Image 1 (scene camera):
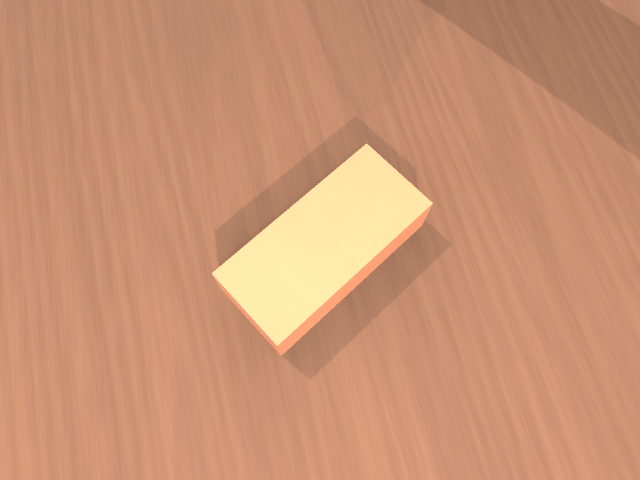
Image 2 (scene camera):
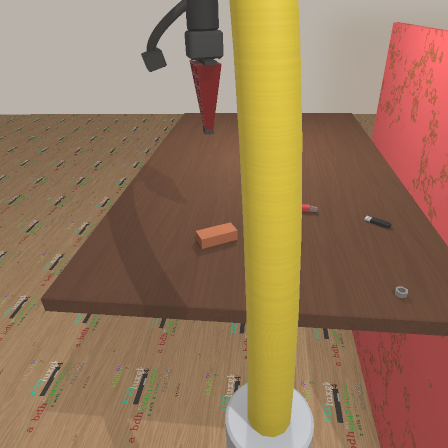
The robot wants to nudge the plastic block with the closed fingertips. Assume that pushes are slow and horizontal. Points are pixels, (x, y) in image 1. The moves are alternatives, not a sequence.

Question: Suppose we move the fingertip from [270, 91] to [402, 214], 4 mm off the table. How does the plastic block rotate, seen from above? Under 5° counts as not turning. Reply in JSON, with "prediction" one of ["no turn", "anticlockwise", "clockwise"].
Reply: {"prediction": "clockwise"}

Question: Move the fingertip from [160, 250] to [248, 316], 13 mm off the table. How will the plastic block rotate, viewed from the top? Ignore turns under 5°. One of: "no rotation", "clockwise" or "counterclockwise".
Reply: counterclockwise

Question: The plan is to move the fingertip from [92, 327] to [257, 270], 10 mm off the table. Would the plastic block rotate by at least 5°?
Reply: No.
